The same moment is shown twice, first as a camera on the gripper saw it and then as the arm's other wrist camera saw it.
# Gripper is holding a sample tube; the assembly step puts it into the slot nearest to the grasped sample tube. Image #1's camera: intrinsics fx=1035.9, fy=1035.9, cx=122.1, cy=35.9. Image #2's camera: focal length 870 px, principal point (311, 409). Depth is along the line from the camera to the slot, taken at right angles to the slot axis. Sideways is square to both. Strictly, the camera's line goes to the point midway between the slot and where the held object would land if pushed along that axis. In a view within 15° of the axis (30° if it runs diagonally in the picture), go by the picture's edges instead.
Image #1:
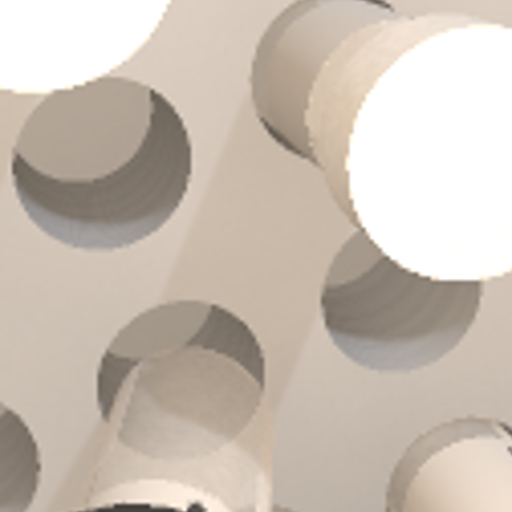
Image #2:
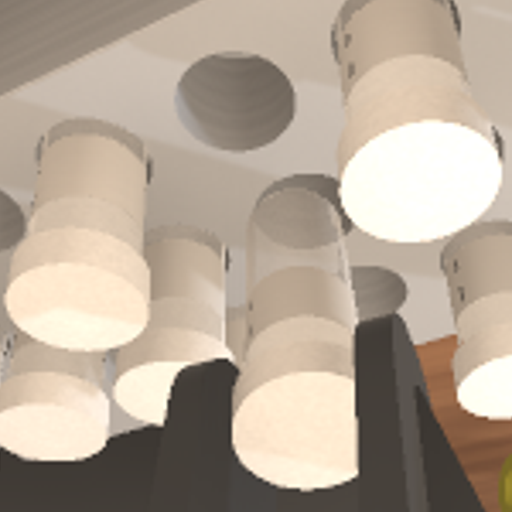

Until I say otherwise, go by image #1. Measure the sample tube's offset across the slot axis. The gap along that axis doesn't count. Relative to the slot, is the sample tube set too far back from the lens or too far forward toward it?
Too far back from the lens, 2 mm.
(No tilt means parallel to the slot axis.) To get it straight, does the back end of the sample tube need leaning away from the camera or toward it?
Away from the camera
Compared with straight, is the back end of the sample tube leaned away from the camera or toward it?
Toward the camera
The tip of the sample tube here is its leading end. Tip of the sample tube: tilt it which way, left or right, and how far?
16° to the left
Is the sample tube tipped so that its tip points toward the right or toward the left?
Its tip points toward the right.
